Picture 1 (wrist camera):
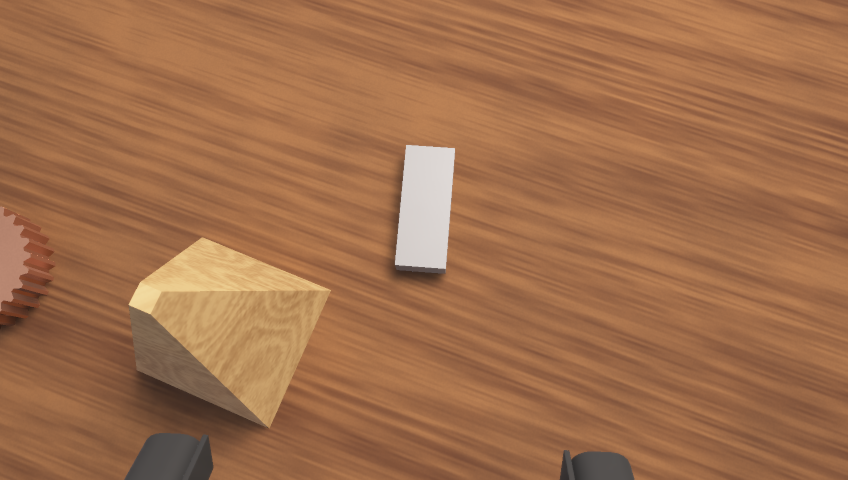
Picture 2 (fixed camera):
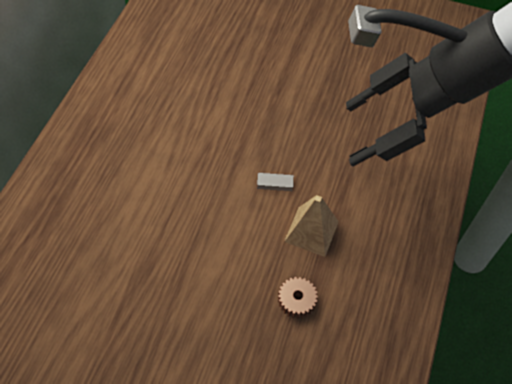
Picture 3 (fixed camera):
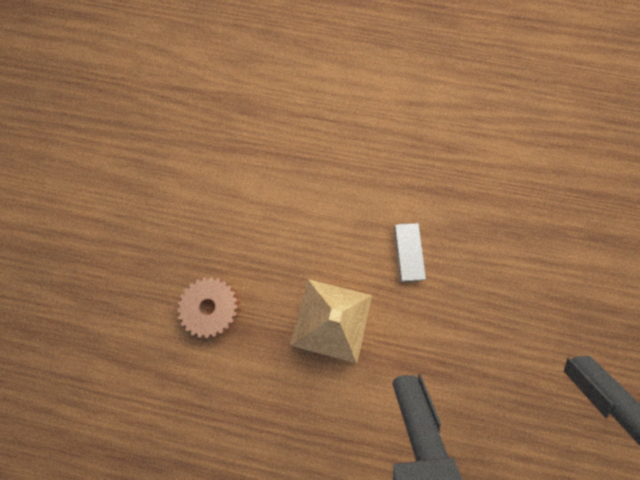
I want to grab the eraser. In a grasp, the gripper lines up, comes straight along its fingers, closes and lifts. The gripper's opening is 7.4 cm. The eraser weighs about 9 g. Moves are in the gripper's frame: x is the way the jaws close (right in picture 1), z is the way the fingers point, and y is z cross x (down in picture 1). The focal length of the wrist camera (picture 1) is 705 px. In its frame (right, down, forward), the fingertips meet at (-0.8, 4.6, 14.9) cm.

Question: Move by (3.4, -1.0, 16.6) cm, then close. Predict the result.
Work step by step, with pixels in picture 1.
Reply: Open fingertips: (415, 149) and (596, 154)
Their height above the table: 0.9 cm
Way in: a finger hits the eraser at (412, 164).
Answer: A finger hits the eraser on the way in.
